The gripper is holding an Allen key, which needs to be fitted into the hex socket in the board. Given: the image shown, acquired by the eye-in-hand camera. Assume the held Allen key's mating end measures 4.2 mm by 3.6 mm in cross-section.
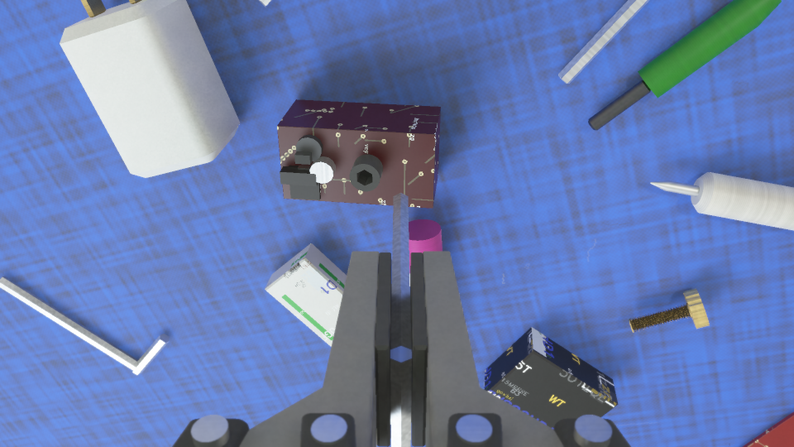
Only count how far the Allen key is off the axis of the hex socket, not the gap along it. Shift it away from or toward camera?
Away
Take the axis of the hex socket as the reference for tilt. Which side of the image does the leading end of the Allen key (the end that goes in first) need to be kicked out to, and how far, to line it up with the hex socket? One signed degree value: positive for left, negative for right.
-6°
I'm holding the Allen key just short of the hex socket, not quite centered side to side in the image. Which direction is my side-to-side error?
Rightward.
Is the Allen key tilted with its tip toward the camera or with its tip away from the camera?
It's tilted 2° with its tip away from the camera.
